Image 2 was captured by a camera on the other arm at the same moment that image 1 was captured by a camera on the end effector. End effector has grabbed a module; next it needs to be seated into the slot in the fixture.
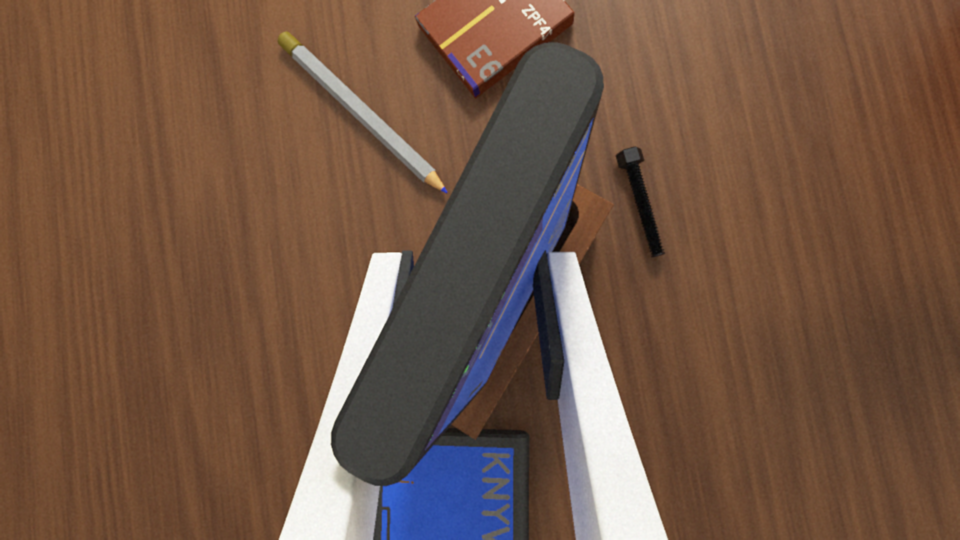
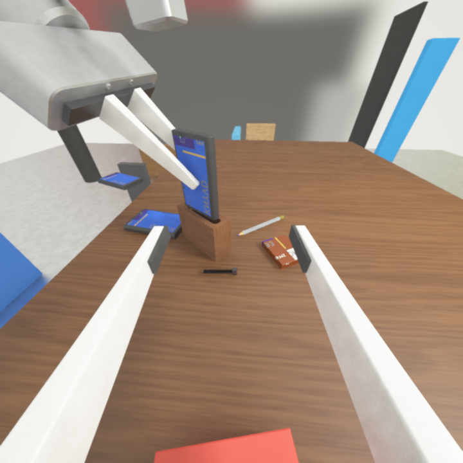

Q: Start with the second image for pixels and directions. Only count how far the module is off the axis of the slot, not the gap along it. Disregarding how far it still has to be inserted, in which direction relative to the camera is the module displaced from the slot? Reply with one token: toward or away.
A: away
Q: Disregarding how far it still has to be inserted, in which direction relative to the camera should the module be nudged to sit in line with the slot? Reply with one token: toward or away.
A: toward
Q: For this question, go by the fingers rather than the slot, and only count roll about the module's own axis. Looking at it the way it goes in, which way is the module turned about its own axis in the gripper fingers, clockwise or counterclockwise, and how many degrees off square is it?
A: 27° clockwise
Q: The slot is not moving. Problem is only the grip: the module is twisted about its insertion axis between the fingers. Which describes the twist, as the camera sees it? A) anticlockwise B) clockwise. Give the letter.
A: B
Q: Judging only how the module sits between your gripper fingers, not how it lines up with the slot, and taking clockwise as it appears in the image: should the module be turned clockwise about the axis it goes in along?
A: No
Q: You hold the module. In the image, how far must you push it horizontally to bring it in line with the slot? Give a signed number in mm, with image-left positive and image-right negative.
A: -2.1 mm
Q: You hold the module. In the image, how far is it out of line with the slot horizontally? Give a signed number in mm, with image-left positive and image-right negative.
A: +2.1 mm
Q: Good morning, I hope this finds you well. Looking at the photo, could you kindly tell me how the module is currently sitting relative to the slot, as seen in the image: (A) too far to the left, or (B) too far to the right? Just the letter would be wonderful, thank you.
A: A
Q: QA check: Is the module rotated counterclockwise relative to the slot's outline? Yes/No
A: Yes
